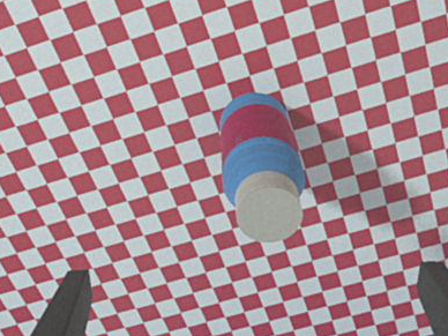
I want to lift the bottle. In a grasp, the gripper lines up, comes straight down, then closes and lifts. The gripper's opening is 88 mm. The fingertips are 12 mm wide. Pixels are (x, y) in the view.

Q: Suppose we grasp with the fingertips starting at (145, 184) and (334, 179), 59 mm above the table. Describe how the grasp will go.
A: It's held firmly, and lifts cleanly.
